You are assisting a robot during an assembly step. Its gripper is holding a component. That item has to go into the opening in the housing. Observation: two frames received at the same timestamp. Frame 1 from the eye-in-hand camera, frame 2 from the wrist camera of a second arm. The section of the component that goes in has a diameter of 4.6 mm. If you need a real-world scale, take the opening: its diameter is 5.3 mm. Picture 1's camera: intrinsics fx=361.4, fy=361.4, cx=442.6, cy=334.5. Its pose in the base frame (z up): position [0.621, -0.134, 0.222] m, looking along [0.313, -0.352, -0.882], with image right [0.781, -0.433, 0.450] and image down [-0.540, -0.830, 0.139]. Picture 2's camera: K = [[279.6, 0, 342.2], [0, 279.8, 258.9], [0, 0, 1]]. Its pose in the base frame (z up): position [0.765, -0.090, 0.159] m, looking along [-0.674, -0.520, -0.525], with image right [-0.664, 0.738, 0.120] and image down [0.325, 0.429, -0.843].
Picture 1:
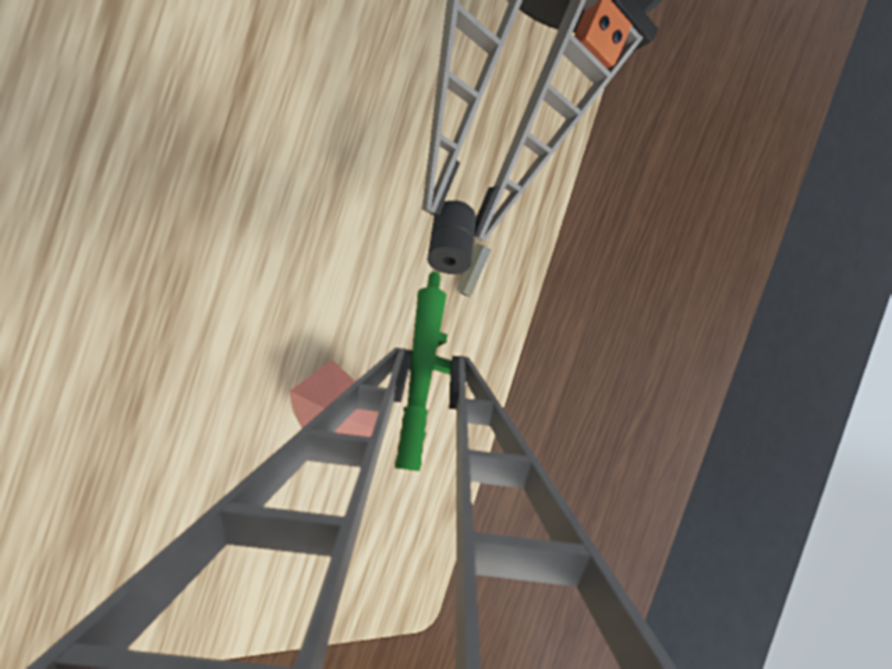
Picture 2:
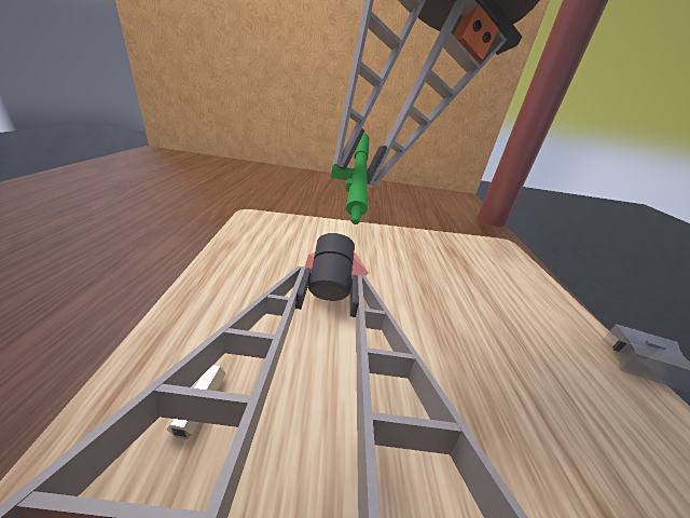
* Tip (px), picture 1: (435, 273)
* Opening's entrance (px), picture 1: (449, 261)
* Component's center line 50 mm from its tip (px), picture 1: (414, 417)
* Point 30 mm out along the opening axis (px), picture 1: (440, 332)
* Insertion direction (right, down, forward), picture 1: [0.11, -0.90, 0.41]
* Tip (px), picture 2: (355, 222)
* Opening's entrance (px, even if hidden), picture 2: (335, 244)
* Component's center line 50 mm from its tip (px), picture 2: (361, 154)
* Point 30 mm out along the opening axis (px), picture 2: (343, 196)
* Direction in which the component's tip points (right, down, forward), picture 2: [-0.09, 0.83, -0.55]
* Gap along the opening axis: 1.12 cm
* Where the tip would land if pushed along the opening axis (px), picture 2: (353, 241)
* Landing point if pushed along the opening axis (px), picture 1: (438, 248)
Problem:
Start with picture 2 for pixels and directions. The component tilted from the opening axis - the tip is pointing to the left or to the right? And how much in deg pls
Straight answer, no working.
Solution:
Right, 0.9°
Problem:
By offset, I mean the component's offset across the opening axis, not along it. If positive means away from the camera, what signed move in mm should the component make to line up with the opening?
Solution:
+4.1 mm
